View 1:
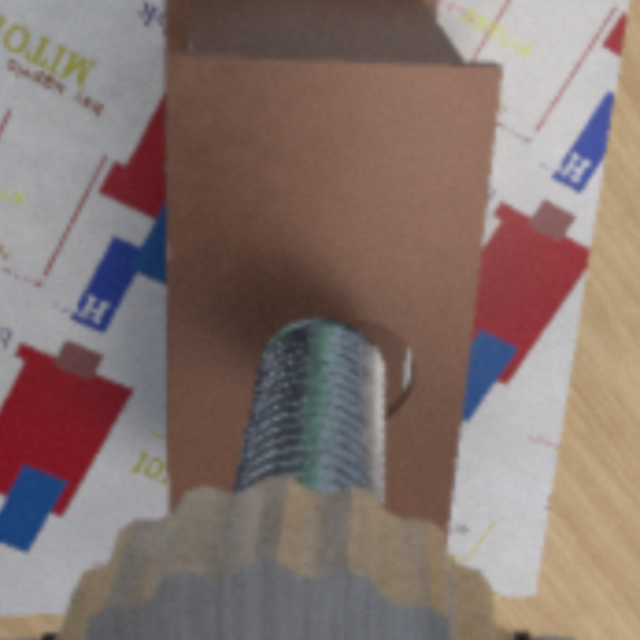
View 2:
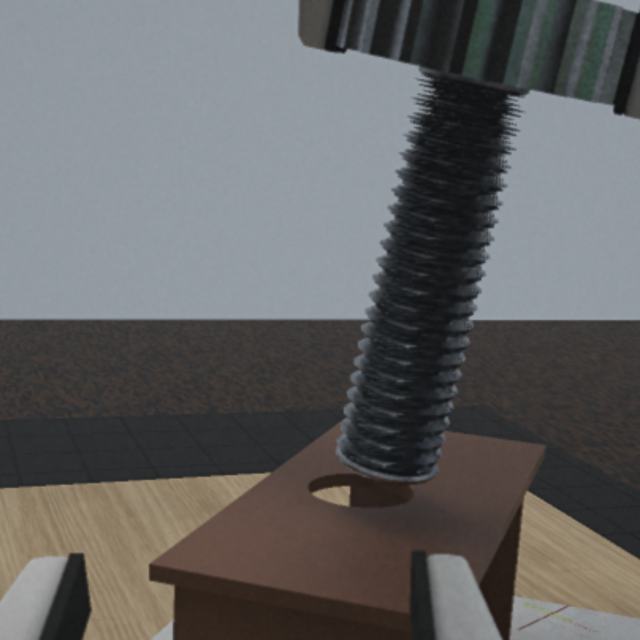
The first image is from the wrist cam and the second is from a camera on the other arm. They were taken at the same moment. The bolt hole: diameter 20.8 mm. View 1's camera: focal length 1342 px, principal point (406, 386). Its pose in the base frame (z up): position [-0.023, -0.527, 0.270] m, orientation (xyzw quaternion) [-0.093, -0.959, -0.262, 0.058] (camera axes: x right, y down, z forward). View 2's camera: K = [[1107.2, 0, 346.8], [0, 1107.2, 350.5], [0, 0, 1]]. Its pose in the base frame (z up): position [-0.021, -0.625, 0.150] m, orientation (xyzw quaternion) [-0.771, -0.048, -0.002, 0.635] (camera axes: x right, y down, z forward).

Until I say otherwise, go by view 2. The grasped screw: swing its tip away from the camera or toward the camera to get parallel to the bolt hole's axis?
Toward
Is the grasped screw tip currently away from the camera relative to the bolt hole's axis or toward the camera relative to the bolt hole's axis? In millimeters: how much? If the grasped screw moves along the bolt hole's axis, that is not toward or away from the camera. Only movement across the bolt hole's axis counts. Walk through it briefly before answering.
View 2: tip at (385, 463), bolt hole at (361, 489)
View 1: tip at (322, 373), bolt hole at (350, 377)
Let g be the gap along the axis, d the offset away from view 2's camera, and s the offset to the right in view 2
s ≈ 4.3 mm
In view 2 it looks 5.1 mm out along the axis: 0.95 g + 0.31 d = 5.1
In view 1 it looks -1.7 mm out along the axis: 0.5 g + 0.86 d - 0.02 s = -1.7
Solving: g = 7.4 mm, d = -6.2 mm
Final answer: Toward, 6.2 mm
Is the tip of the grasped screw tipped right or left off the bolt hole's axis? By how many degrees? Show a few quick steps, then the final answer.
Tip at (385, 463)
50 mm back along its center line: (445, 204)
If it were straight, that would be at (405, 196)
The difference has a component of 39.9 px right
At about 5.65 px/mm, that's 39.9 / 5.65 = 7.1 mm
Its rear end leans asin(7.1 / 50) = 8° that way, so its tip points left
Final answer: Left, 8°
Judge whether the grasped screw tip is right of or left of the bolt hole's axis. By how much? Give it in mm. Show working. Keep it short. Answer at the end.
Tip at (385, 463), bolt hole at (361, 489)
Gap along the axis ≈ 7.5 mm
Pushed straight in, it lands at (382, 501)
Its miss has a component of 22.3 px right
Scale that way ≈ 5.21 px/mm
Offset = 22.3 / 5.21 = 4.3 mm
Final answer: Right, 4.3 mm
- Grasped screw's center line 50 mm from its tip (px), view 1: (301, 554)
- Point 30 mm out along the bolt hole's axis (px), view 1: (377, 480)
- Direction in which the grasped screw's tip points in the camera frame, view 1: [-0.01, -0.45, 0.90]
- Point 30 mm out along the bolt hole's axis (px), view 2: (371, 338)
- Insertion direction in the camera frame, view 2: [-0.06, 0.98, 0.19]
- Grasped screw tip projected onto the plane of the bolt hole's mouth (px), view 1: (317, 350)
